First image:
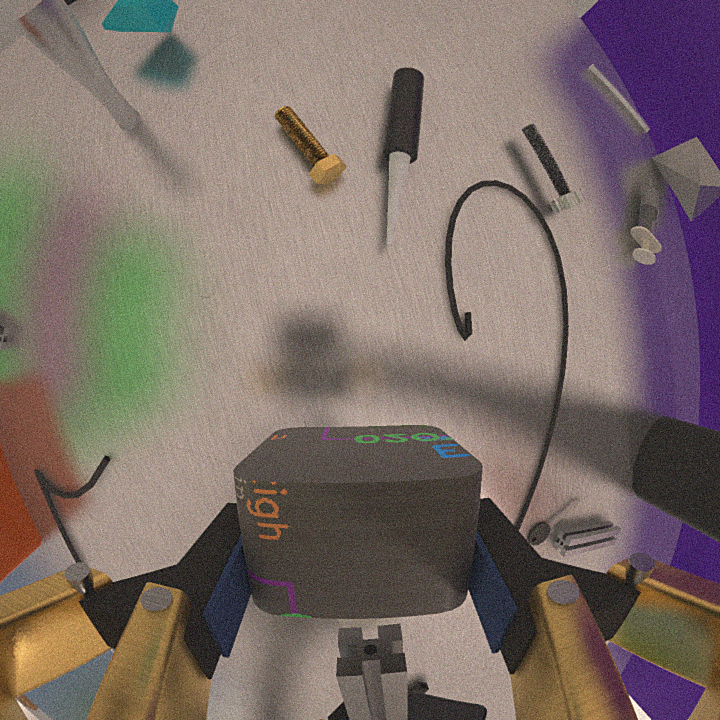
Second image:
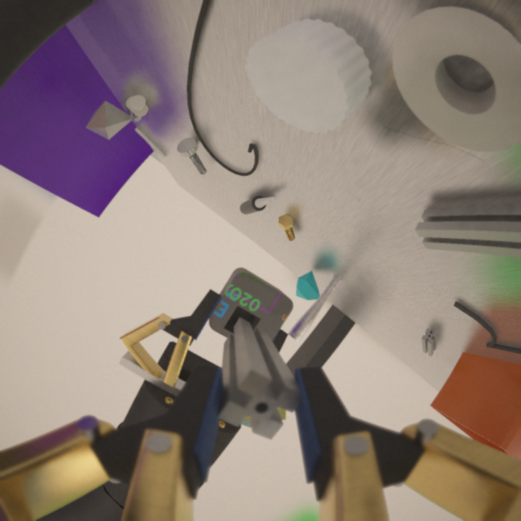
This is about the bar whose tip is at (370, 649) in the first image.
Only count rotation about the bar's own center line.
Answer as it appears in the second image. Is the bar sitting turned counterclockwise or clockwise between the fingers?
Clockwise
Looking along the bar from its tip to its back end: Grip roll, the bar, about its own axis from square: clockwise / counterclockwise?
Counterclockwise
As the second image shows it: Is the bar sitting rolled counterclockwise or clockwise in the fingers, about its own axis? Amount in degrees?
Clockwise, 30.9°
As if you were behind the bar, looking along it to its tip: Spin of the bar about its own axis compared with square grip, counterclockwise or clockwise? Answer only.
Clockwise
